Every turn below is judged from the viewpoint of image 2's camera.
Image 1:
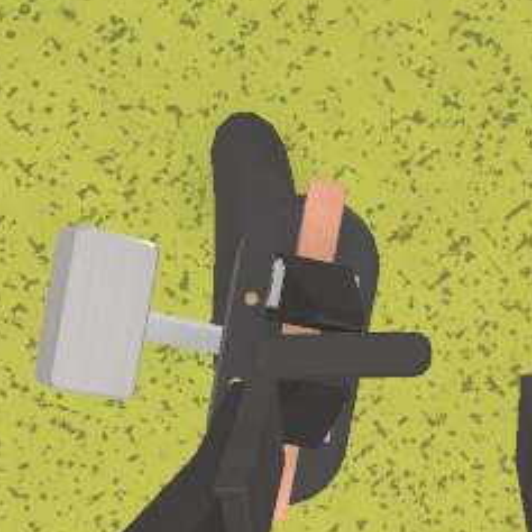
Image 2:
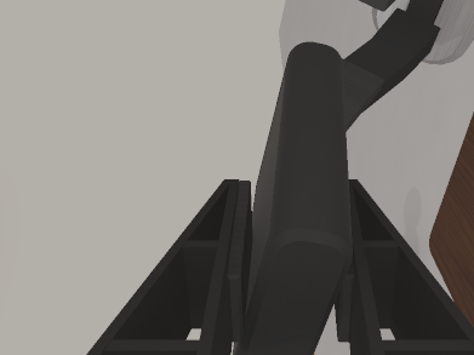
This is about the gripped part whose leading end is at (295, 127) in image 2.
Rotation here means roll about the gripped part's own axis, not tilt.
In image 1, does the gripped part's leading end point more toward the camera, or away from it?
toward
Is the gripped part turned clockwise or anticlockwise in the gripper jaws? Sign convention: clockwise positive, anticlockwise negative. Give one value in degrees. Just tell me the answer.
12.3
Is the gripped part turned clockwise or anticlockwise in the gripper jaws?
clockwise
